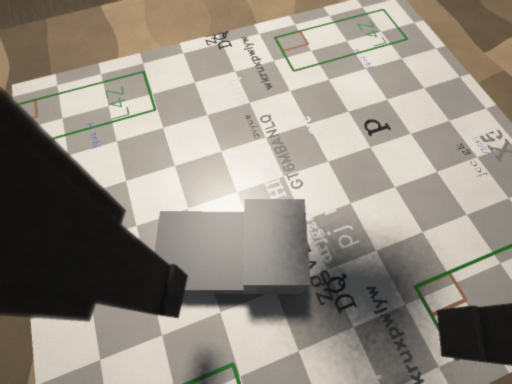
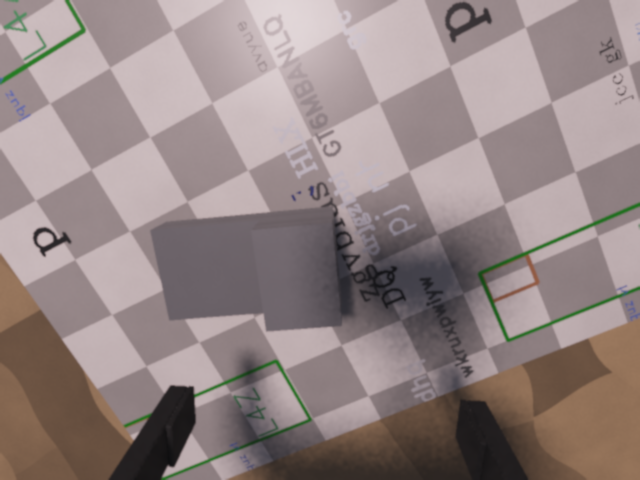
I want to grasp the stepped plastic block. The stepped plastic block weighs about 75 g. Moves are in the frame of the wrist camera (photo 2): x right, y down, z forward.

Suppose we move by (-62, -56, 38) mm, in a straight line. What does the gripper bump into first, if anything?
The stepped plastic block
